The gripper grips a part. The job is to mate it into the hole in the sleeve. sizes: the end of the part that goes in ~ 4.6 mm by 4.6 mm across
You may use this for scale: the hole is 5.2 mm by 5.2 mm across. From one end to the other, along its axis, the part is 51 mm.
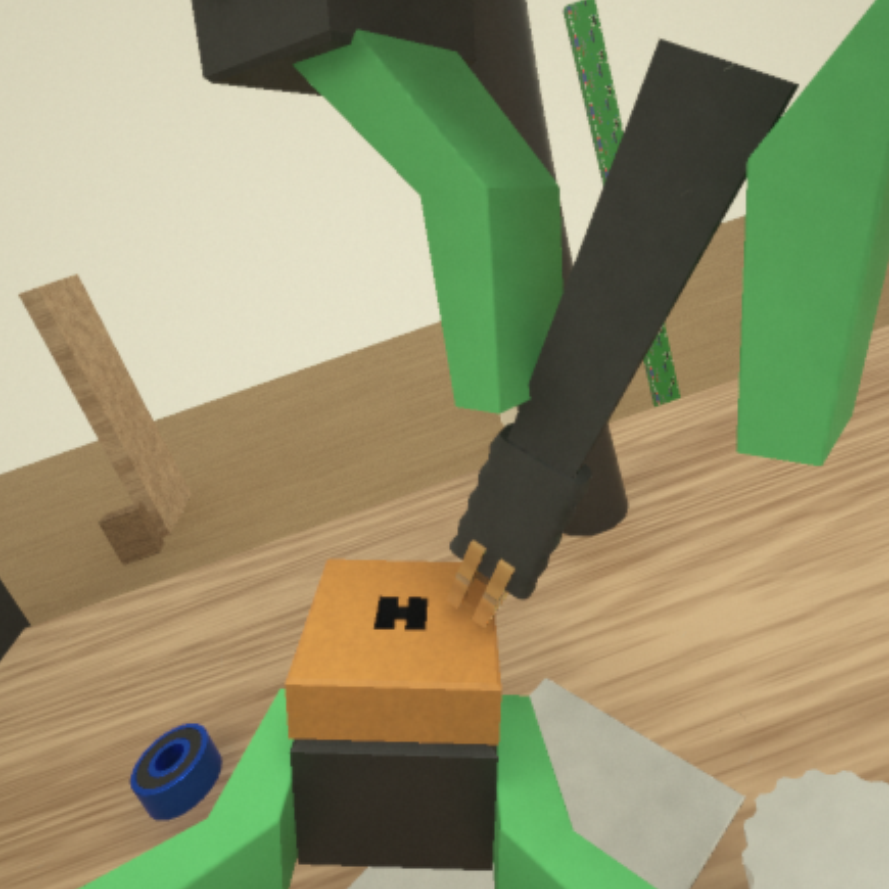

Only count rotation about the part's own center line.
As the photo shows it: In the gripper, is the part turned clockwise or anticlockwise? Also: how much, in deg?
8 deg anticlockwise
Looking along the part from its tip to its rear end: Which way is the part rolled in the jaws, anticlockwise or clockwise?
clockwise
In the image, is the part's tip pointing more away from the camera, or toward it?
away
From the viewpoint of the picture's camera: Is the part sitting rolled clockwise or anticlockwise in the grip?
anticlockwise
